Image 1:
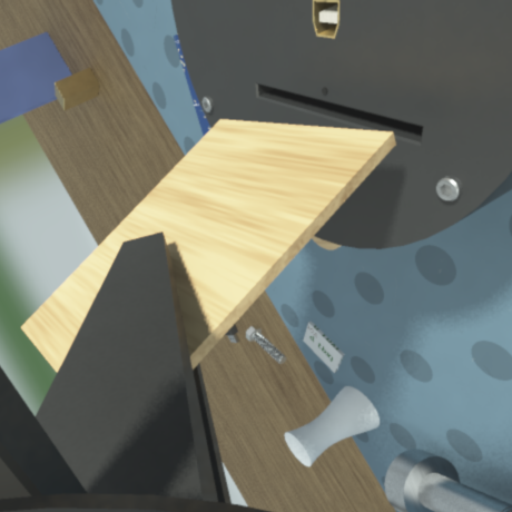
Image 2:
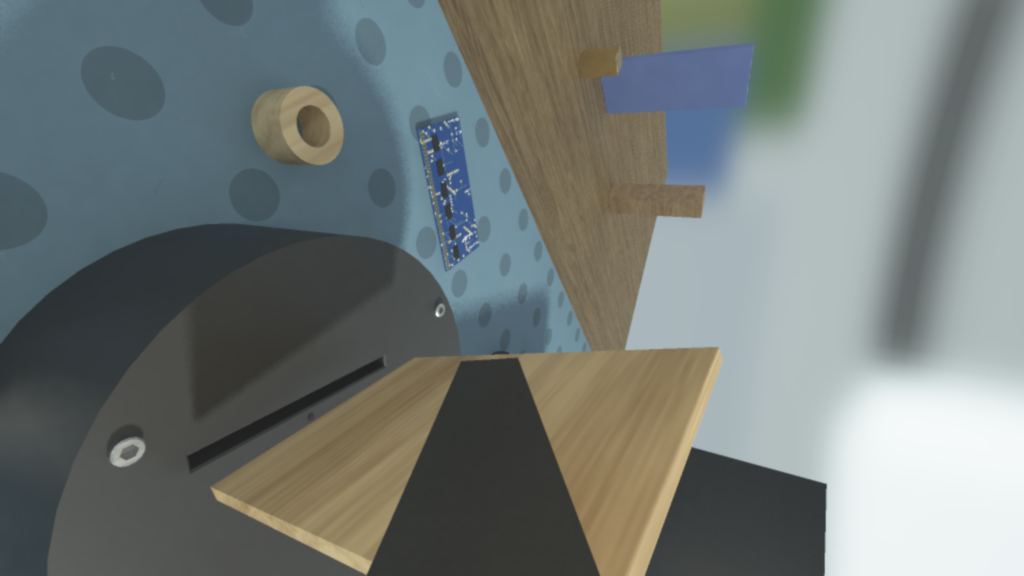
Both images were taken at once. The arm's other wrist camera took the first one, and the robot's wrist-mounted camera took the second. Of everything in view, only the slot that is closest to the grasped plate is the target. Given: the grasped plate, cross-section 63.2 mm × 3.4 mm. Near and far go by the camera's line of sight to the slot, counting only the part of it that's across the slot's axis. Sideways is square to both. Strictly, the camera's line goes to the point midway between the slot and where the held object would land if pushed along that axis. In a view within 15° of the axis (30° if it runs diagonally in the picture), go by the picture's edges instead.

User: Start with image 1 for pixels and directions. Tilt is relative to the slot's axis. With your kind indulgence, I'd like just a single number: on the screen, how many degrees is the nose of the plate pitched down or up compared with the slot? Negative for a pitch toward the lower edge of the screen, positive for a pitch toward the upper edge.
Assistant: +18.5°
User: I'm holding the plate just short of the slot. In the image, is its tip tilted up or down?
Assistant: Up
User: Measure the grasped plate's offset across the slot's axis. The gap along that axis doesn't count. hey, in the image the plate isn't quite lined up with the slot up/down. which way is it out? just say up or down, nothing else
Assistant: down
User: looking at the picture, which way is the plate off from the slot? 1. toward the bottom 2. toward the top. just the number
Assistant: 1
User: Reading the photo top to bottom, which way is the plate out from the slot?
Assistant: Toward the bottom
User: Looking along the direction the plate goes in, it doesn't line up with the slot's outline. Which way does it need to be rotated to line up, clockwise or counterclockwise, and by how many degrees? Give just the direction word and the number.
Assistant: clockwise 6.3
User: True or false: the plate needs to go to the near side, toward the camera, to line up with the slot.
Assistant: False
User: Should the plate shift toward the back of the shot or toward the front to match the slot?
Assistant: Toward the back
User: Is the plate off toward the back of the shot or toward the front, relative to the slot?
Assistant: Toward the front
